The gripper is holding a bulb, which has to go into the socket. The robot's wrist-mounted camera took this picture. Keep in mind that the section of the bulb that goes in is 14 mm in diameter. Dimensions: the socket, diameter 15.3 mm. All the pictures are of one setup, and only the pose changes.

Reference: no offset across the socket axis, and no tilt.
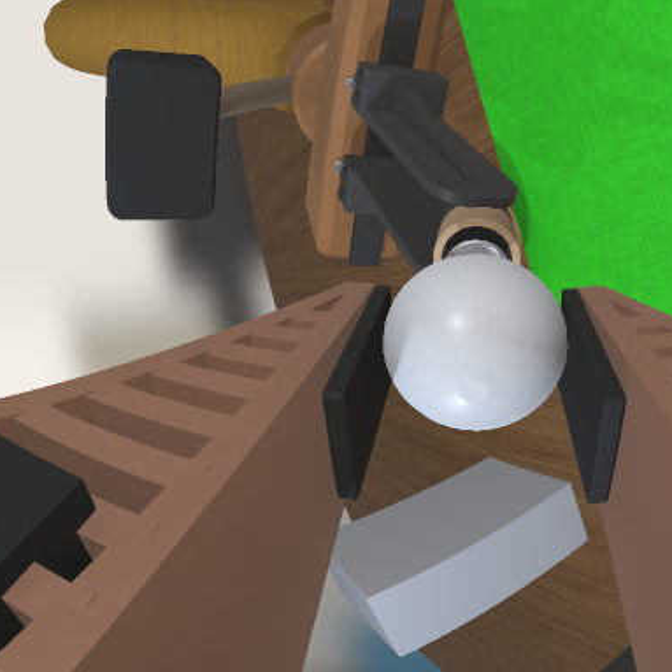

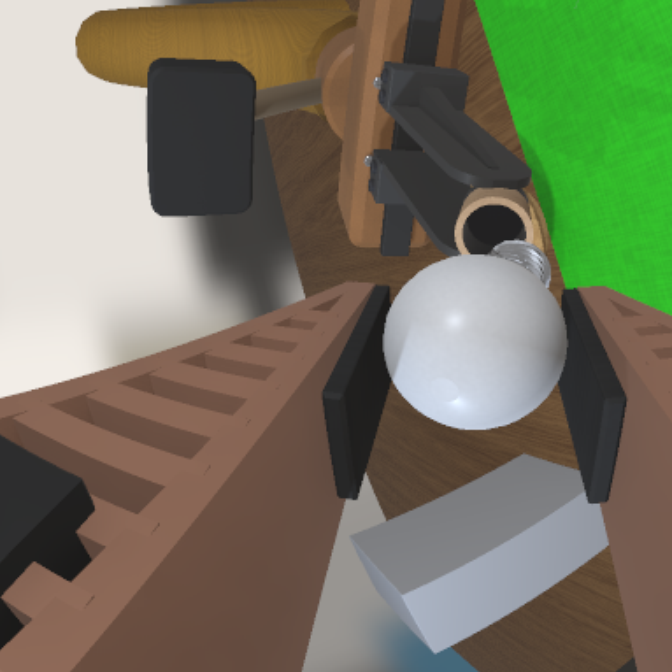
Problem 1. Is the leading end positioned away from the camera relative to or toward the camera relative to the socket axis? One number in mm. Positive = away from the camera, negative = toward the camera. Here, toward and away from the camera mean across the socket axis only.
+1.4
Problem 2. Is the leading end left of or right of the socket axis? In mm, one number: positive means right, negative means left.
+5.5

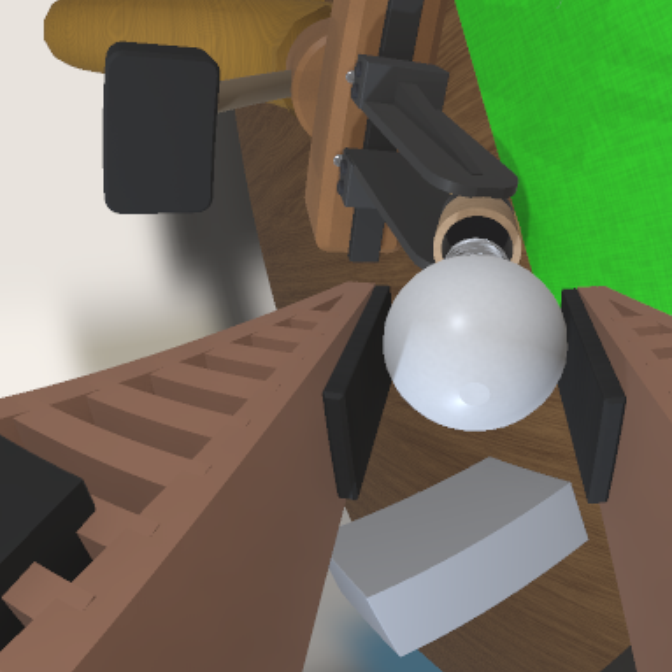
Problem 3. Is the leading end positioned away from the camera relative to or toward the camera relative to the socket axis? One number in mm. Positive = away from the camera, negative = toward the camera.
+2.3
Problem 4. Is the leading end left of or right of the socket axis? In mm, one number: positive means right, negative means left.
-0.1

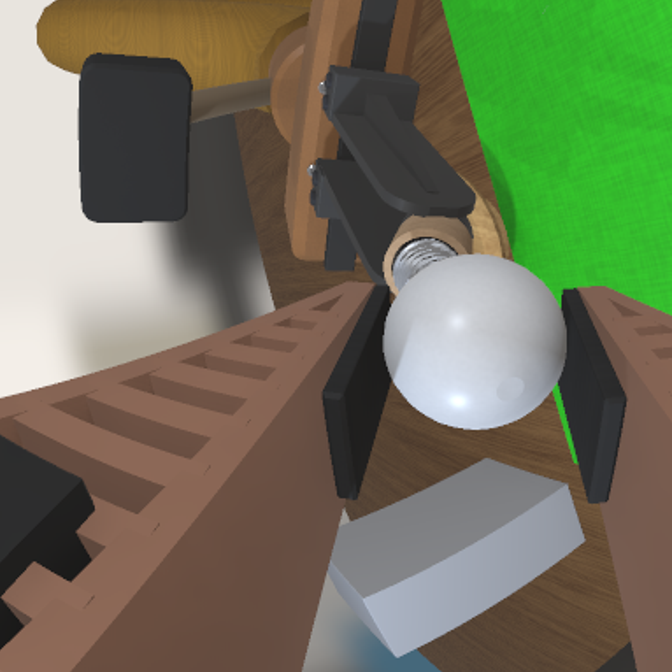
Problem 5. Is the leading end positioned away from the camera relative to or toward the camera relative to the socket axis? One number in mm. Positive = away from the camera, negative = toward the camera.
-1.9

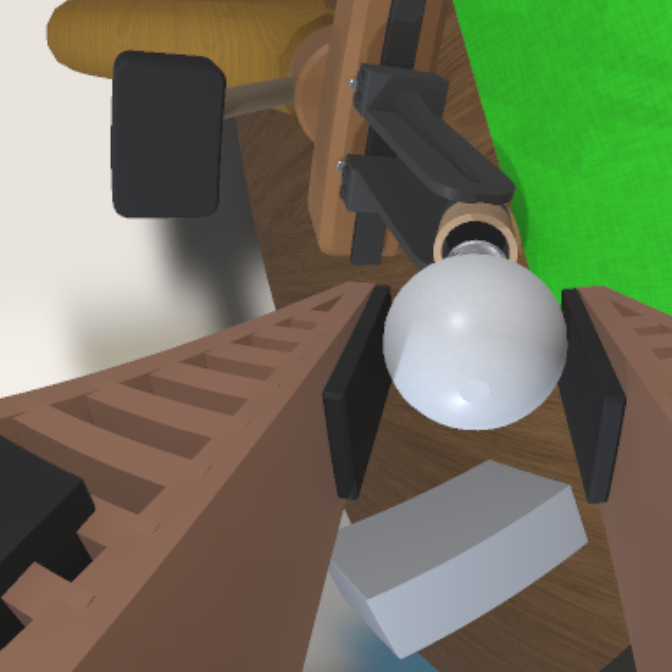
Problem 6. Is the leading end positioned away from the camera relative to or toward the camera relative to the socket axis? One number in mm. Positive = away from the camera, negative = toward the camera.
+0.3
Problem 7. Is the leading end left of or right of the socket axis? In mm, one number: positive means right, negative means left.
+0.3
